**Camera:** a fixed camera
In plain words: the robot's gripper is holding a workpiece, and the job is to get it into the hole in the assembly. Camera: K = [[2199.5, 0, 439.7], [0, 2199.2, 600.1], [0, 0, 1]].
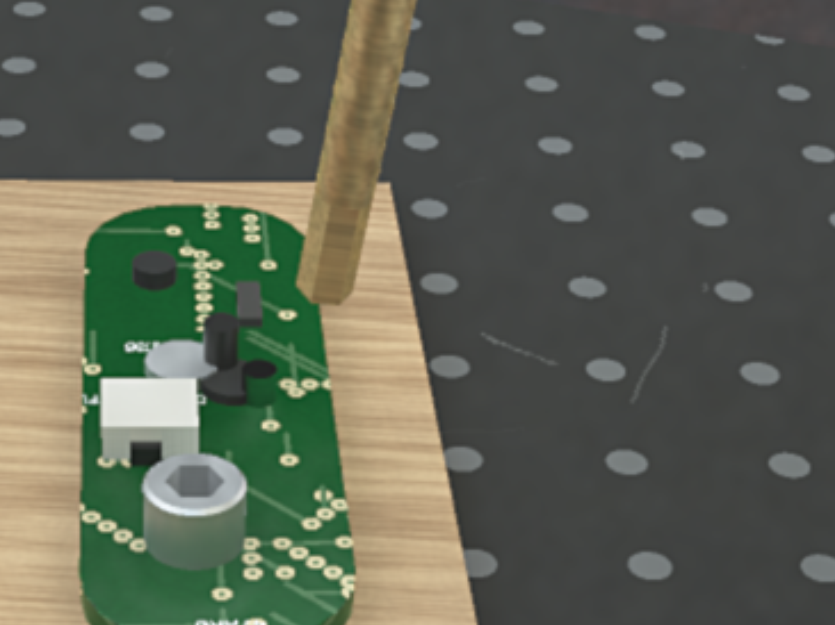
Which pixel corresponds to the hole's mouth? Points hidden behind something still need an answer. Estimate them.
(194, 481)
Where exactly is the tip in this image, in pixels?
(324, 291)
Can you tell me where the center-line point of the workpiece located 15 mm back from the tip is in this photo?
(355, 140)
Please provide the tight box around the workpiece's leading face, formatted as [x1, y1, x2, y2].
[297, 275, 350, 307]
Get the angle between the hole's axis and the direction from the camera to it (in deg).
53.6
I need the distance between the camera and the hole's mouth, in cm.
20.6 cm
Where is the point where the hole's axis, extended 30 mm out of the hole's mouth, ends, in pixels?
(195, 193)
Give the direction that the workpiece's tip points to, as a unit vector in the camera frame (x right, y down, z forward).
[-0.20, 0.70, 0.68]
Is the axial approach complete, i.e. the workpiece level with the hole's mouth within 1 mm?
no
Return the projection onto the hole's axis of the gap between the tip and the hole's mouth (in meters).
0.0249
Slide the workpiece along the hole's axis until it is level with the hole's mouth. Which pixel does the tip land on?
(313, 527)
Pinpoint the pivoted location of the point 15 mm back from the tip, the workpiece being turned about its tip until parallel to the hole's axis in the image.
(331, 128)
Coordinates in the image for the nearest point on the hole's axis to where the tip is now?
(195, 246)
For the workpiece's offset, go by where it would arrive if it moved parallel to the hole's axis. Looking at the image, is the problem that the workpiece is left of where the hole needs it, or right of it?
It's right of it.
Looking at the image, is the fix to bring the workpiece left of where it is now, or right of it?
The fix is to bring it left.
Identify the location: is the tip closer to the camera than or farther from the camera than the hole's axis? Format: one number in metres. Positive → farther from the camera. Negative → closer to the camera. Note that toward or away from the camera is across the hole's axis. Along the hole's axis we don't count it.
-0.0066
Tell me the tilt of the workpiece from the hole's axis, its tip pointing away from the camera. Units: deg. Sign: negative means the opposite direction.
5.3
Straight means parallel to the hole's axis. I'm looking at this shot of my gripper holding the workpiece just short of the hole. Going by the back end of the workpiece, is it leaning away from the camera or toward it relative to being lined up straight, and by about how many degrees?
Toward the camera, 5.3°
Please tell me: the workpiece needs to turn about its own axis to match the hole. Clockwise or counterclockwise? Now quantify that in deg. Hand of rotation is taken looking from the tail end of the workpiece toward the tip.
2.5 degrees counterclockwise
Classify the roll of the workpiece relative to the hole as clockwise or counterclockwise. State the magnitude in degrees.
2.5 degrees clockwise
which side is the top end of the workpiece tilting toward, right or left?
right
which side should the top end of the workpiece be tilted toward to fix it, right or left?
left
